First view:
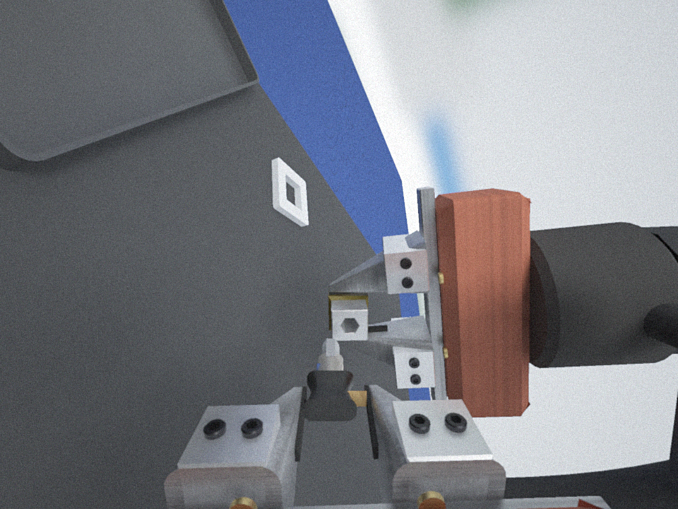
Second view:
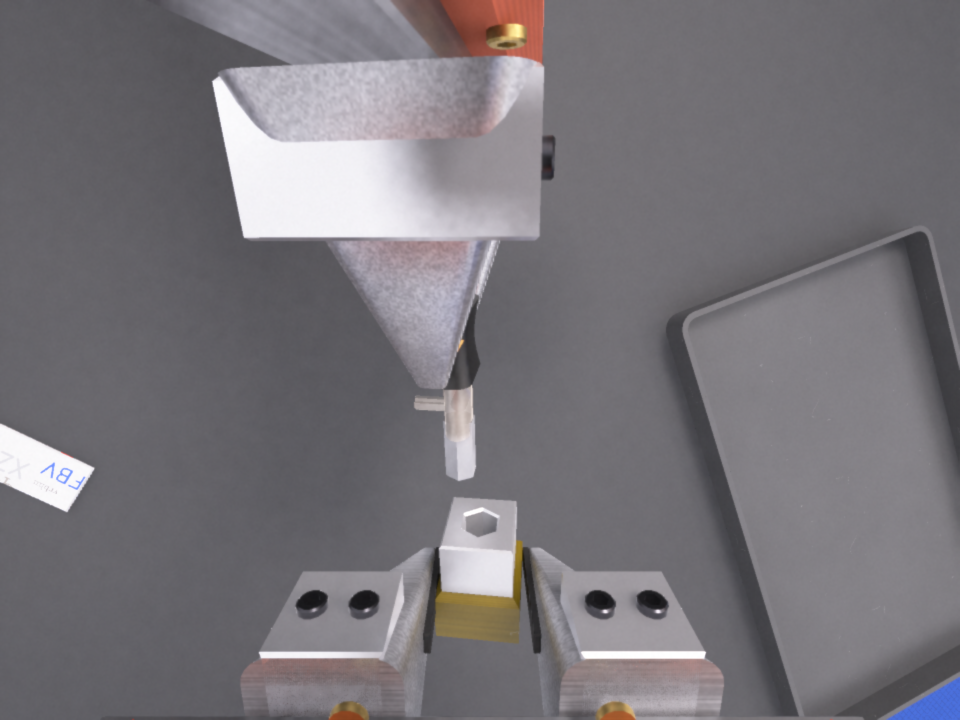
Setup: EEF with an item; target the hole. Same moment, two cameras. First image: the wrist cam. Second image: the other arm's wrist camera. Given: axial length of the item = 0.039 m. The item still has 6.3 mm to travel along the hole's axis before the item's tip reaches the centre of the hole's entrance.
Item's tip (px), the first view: (330, 344)
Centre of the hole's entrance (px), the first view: (349, 325)
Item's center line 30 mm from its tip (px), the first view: (330, 391)
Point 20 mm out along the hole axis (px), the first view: (352, 350)
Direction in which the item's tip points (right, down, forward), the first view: [-0.02, -0.24, 0.97]
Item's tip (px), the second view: (461, 471)
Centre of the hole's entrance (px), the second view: (480, 521)
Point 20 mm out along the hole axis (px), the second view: (478, 439)
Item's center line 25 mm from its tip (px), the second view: (457, 368)
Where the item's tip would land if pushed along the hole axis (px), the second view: (462, 495)
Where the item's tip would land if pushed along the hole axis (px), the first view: (330, 337)

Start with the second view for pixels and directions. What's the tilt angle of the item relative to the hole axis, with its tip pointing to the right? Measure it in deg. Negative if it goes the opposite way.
0

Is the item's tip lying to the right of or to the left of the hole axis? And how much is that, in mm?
Left, 4 mm

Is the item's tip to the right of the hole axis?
No

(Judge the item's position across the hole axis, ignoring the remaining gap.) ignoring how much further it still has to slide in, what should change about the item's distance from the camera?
make it closer

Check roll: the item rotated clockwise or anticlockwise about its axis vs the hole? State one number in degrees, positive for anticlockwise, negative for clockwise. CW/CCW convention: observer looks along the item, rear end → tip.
-2

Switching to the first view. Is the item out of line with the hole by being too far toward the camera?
No
